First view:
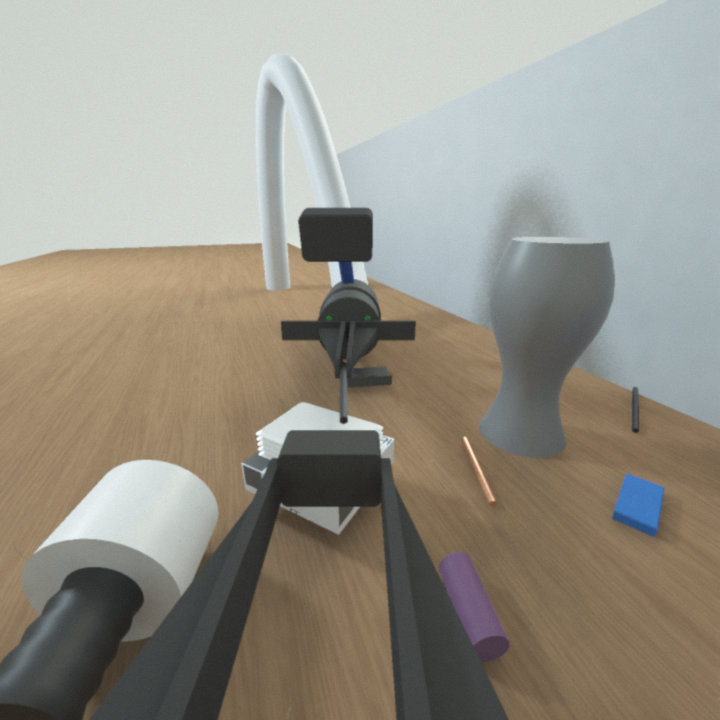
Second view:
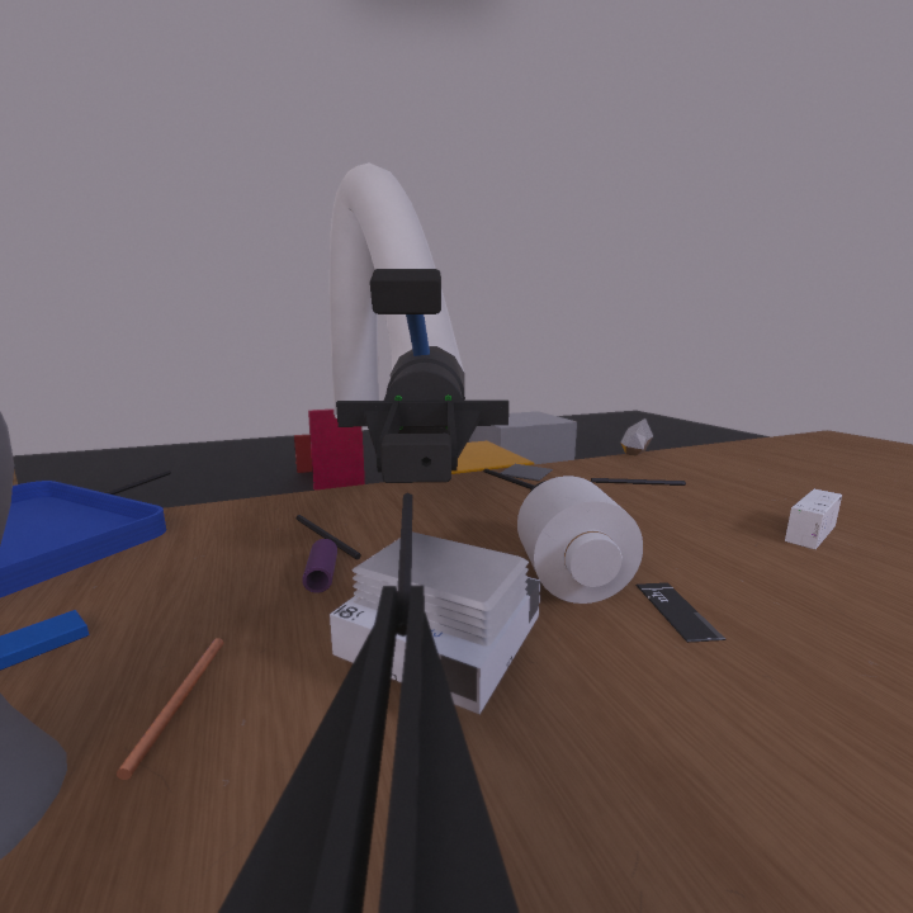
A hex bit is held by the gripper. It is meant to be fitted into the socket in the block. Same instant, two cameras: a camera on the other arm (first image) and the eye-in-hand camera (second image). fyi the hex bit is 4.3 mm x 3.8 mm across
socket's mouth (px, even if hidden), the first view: (320, 451)
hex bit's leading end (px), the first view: (343, 420)
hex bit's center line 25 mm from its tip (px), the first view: (343, 397)
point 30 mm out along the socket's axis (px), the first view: (327, 412)
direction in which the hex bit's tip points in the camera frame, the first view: [0.05, 0.31, -0.95]
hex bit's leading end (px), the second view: (407, 497)
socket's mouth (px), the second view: (426, 461)
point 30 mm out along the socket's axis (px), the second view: (424, 486)
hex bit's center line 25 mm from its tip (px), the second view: (406, 526)
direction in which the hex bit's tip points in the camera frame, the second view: [-0.09, -0.33, 0.94]
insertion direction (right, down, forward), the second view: [-0.04, -0.31, 0.95]
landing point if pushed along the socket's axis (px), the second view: (412, 470)
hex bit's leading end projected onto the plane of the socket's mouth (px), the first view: (339, 461)
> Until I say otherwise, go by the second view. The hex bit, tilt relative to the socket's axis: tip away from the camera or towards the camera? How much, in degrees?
towards, 1°
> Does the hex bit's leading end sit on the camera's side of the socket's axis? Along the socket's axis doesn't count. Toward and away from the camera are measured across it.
no
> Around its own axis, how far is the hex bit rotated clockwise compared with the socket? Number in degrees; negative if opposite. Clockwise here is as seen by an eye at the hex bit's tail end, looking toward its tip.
0
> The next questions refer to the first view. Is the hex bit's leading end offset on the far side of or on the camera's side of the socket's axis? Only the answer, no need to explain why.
far side
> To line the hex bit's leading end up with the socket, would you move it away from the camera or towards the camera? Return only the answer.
towards
